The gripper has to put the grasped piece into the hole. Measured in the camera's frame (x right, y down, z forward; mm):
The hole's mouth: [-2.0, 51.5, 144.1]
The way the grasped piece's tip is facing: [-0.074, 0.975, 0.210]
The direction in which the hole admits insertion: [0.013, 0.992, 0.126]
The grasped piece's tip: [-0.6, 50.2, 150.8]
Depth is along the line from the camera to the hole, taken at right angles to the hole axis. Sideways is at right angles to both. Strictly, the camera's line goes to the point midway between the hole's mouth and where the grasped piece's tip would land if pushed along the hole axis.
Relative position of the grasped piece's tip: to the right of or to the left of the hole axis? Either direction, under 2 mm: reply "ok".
ok
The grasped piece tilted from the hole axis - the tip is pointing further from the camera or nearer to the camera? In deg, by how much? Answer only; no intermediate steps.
5° further
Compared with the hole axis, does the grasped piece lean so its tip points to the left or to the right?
left
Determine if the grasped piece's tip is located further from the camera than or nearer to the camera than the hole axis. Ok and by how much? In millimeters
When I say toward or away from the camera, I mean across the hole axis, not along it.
6.8 mm further
